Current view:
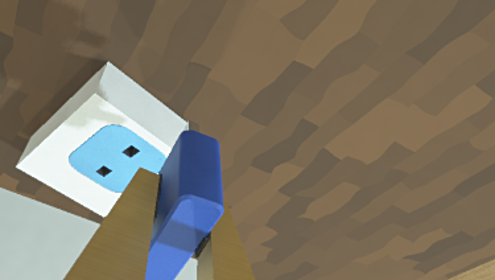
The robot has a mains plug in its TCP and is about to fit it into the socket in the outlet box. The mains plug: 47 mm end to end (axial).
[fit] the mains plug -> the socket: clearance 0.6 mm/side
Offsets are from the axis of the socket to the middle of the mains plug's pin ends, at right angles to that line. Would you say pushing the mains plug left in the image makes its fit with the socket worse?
No
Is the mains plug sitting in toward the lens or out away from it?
in
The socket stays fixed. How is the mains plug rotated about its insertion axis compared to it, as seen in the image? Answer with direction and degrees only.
counterclockwise 19 degrees
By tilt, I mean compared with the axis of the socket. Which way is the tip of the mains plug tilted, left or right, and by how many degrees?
Left, 5 degrees
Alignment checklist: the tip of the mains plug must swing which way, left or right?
right
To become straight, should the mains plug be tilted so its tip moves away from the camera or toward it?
It should be tilted so its tip moves toward the camera.
